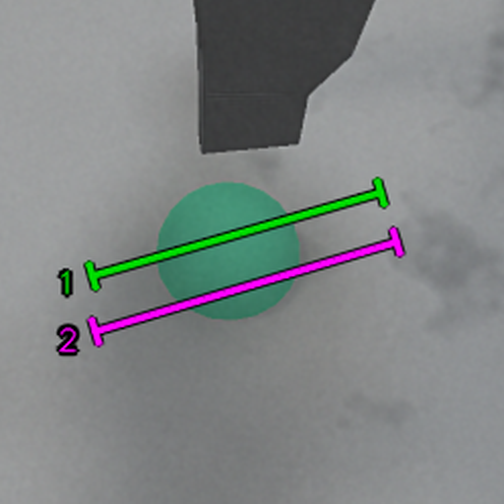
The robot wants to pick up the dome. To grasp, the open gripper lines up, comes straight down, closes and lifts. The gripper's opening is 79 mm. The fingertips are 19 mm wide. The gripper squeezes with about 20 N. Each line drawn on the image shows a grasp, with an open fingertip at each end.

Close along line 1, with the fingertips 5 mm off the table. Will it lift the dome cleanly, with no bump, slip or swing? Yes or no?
Yes
